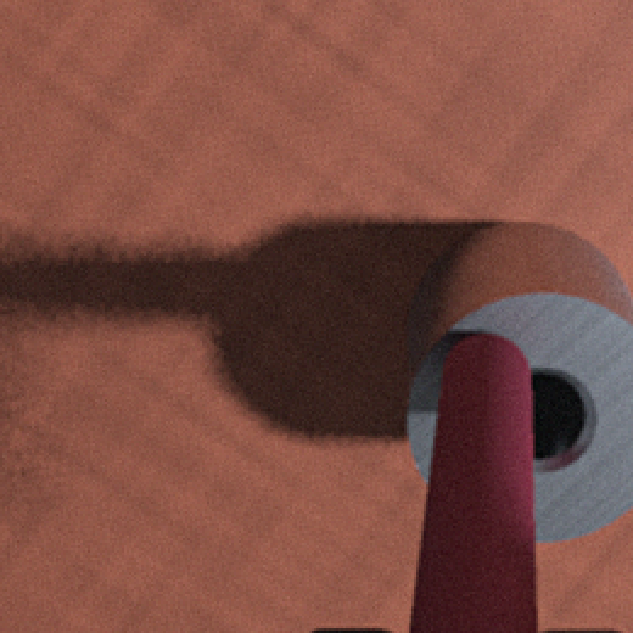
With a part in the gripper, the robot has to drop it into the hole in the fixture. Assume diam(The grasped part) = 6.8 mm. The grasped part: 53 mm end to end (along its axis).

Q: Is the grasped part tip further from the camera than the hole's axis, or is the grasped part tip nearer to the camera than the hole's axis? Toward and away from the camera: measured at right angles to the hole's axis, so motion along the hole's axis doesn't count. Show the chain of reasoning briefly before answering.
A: Tip at (486, 374), hole at (540, 420)
Gap along the axis ≈ 0.4 mm
Pushed straight in, it lands at (486, 372)
Its miss has a component of 57.0 px nearer to the camera
Scale that way ≈ 12.12 px/mm
Offset = 57.0 / 12.12 = 4.7 mm
So: Nearer
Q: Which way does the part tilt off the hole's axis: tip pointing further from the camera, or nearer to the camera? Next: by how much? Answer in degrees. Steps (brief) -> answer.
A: Tip at (486, 374)
30 mm back along its center line: (477, 564)
If it were straight, that would be at (514, 569)
The difference has a component of 10.5 px nearer to the camera
At about 15.95 px/mm, that's 10.5 / 15.95 = 0.7 mm
Its rear end leans asin(0.7 / 30) = 1° that way, so its tip points further from the camera
So: Further, 1°
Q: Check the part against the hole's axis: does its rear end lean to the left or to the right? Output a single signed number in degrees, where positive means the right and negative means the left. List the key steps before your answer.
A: Tip at (486, 374)
30 mm back along its center line: (477, 564)
If it were straight, that would be at (514, 569)
The difference has a component of 35.9 px to the left
At about 17.39 px/mm, that's 35.9 / 17.39 = 2.1 mm
Its rear end leans asin(2.1 / 30) = 4° that way, so its tip points to the right
So: -4
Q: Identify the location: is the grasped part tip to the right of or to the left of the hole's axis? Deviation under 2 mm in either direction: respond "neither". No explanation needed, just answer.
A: Left
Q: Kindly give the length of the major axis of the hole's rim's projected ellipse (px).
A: 93 px
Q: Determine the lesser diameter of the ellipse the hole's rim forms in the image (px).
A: 86 px
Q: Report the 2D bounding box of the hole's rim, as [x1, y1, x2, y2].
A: [494, 377, 587, 463]
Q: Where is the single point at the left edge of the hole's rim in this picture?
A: (495, 428)
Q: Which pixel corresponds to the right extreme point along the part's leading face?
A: (530, 367)
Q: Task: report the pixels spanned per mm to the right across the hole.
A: 12.9
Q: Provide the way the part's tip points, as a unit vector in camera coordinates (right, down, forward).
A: [0.06, -0.20, 0.98]
